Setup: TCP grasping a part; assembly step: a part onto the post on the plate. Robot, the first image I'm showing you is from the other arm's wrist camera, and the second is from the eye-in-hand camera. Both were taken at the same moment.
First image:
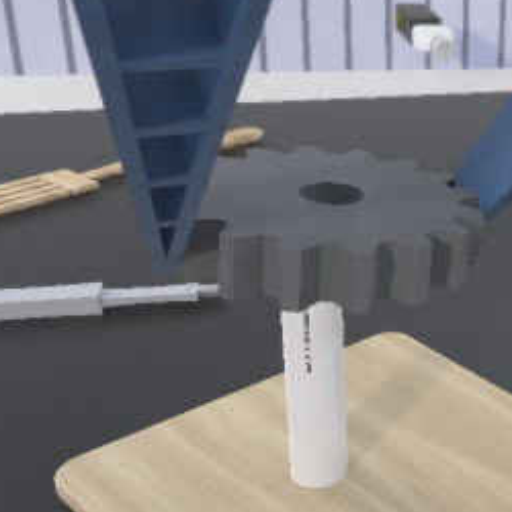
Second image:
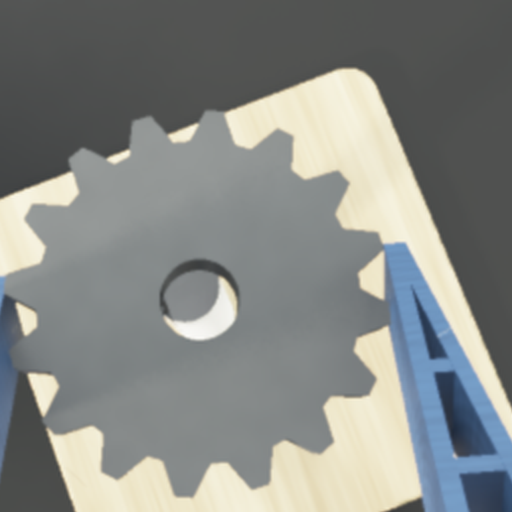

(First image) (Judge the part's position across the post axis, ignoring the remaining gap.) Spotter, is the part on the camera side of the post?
Yes
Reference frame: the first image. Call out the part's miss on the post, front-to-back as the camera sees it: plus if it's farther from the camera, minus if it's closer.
-3 mm
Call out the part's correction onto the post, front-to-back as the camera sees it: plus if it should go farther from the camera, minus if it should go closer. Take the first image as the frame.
+3 mm
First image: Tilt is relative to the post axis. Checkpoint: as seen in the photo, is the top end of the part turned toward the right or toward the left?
right
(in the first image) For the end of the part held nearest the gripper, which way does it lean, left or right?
right
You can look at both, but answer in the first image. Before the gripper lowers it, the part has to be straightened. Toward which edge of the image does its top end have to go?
Left
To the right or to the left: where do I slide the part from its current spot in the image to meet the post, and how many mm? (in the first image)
To the left, 4 mm
